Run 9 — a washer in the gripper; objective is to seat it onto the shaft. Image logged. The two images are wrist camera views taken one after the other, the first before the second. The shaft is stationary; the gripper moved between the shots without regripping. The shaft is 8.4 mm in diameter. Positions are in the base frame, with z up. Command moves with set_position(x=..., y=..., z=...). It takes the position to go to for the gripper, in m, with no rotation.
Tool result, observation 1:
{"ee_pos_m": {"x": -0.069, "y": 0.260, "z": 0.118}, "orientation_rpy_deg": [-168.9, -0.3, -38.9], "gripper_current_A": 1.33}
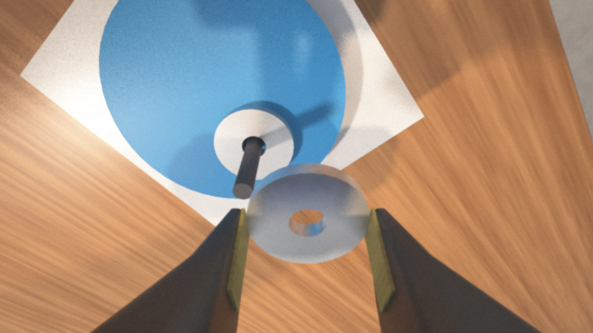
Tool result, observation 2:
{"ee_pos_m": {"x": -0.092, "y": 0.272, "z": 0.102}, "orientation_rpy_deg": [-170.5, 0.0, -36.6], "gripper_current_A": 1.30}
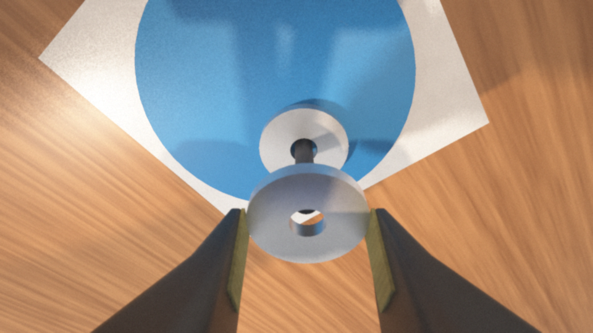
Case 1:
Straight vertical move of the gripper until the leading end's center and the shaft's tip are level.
set_position(x=-0.092, y=0.272, z=0.101)
